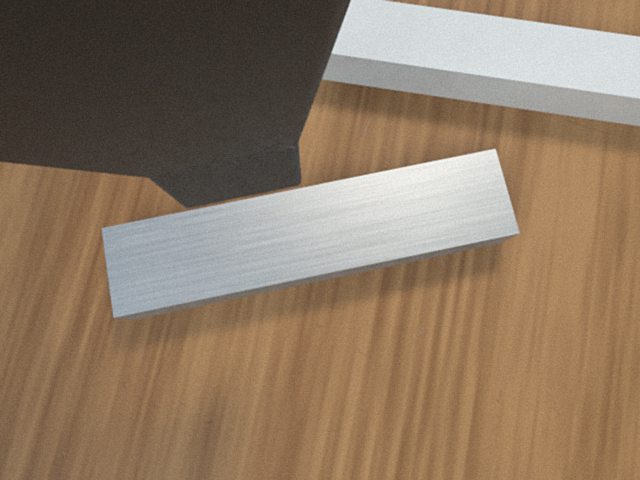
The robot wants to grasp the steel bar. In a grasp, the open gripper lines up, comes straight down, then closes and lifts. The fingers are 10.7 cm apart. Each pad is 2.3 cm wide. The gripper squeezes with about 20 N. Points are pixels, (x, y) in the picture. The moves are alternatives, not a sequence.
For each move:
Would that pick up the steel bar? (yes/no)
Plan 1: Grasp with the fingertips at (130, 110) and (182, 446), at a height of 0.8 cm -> yes
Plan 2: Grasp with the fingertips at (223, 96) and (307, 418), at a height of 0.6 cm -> yes
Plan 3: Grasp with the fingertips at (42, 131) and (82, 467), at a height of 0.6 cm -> no
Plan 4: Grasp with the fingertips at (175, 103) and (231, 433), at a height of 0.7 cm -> yes
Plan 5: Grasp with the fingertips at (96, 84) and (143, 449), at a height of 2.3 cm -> no
